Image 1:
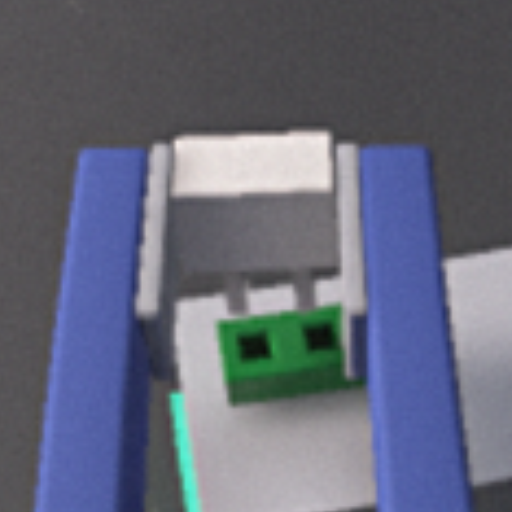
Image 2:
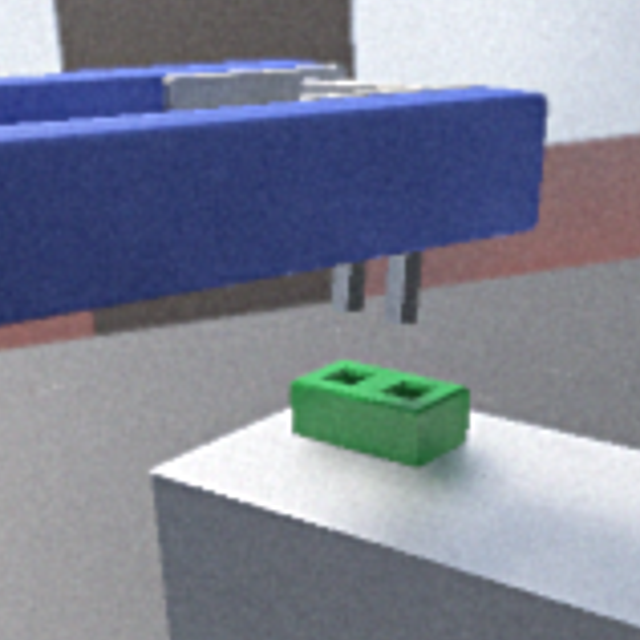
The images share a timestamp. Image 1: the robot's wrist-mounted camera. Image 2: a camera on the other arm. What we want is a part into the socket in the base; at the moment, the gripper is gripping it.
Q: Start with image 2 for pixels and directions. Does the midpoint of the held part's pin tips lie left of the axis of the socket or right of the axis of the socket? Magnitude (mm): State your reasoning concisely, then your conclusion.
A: Tip at (373, 316), socket at (377, 383)
Gap along the axis ≈ 6.7 mm
Pushed straight in, it lands at (374, 378)
Its miss has a component of 2.8 px left
Scale that way ≈ 9.46 px/mm
Offset = 2.8 / 9.46 = 0.3 mm
Answer: 0.3 mm left
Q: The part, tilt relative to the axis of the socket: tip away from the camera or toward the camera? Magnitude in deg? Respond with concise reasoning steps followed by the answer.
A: If it were straight, the part would be seen about 74° from end-on
It's seen about 82° from end-on
Its back end leans 82 - 74 = 8° away from the camera, so its tip points toward the camera
Answer: 8° toward
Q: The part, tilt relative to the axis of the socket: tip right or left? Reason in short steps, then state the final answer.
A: Tip at (373, 316)
20 mm back along its center line: (389, 113)
If it were straight, that would be at (367, 115)
The difference has a component of 22.2 px right
At about 10.21 px/mm, that's 22.2 / 10.21 = 2.2 mm
Its back end leans asin(2.2 / 20) = 6° that way, so its tip points left
Answer: left
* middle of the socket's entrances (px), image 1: (289, 340)
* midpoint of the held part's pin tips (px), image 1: (273, 305)
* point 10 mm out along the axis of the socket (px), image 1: (283, 297)
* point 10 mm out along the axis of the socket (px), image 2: (375, 289)
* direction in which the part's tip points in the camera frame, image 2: [-0.07, 0.94, 0.34]
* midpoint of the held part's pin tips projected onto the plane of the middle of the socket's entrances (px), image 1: (277, 334)
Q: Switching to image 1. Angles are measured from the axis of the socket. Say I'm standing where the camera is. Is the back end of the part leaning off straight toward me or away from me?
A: Away
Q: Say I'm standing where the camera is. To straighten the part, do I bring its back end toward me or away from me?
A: Toward
